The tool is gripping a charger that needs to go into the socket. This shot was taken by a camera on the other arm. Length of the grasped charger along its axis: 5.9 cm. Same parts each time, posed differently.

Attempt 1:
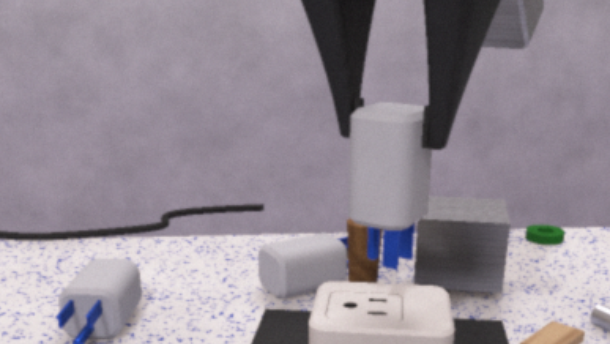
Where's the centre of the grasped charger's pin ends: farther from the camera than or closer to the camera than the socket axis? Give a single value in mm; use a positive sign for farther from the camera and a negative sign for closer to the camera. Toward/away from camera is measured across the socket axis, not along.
4.3

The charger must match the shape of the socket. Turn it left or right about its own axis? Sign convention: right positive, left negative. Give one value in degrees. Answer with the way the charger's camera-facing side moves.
27

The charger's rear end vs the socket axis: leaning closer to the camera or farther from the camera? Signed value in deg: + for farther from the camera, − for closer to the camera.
0
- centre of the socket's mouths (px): [364, 305]
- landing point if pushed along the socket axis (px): [383, 302]

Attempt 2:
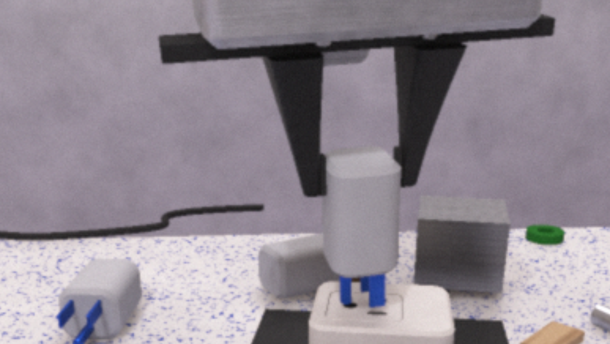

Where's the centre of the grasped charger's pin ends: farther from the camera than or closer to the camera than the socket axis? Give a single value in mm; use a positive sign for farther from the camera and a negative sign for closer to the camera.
-1.2

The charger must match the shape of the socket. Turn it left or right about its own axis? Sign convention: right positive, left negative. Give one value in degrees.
-18

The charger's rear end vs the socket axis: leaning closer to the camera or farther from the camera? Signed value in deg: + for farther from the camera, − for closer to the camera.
-6
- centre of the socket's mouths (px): [364, 305]
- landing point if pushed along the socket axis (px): [359, 306]

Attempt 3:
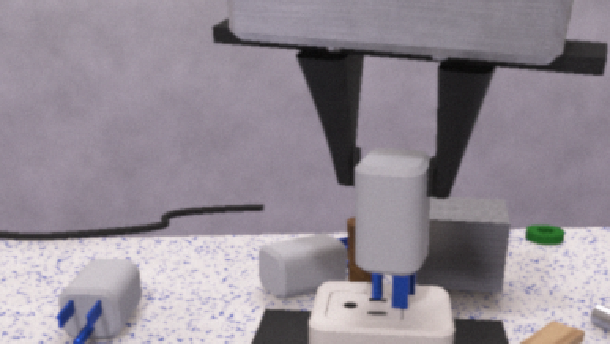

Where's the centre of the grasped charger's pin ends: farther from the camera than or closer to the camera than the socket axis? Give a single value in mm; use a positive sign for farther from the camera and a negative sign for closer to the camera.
5.5

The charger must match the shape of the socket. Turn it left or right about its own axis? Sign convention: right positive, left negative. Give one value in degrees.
13

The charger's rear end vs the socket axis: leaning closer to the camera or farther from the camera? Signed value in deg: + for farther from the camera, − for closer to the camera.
-4
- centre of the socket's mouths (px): [364, 305]
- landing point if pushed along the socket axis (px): [391, 301]

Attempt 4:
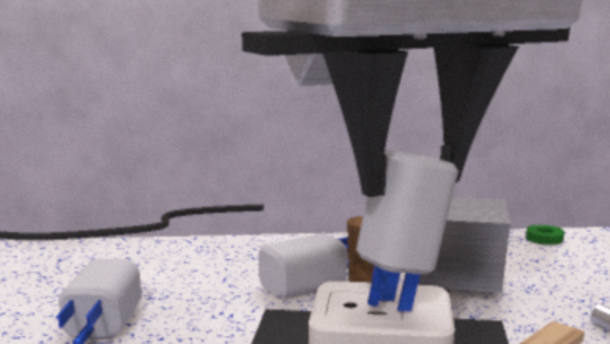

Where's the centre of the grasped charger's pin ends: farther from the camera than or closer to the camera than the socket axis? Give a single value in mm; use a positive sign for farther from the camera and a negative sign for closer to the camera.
-3.8

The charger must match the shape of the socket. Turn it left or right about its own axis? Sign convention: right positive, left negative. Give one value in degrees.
-32

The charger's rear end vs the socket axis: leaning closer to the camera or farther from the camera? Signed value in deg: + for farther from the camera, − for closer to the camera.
9
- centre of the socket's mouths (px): [364, 305]
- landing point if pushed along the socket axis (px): [384, 310]

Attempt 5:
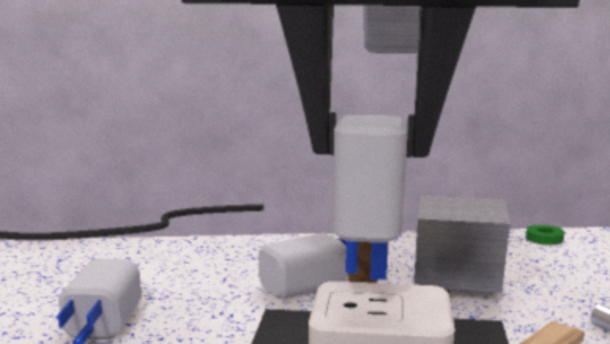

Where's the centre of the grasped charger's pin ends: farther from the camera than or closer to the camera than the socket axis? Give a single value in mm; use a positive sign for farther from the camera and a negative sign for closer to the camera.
0.0

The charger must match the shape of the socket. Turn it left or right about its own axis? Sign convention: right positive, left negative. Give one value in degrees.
0

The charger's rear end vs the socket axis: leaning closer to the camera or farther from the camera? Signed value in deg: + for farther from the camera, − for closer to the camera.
0
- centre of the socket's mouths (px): [364, 305]
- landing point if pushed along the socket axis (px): [364, 305]

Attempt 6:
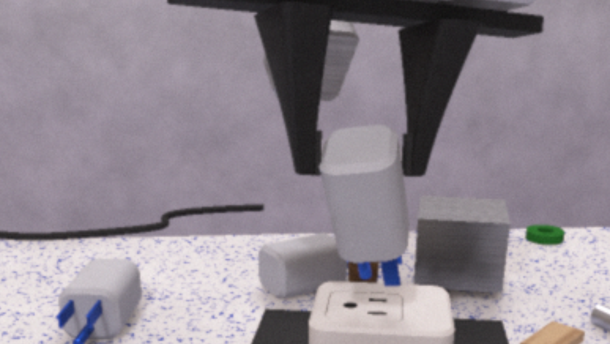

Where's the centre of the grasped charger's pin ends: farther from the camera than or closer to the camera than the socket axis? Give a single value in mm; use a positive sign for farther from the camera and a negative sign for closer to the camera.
-2.0

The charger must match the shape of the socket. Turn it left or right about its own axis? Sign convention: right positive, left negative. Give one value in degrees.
4

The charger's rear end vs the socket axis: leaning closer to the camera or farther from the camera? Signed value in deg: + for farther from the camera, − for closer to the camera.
-20
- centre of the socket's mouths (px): [364, 305]
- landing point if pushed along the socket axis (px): [379, 308]
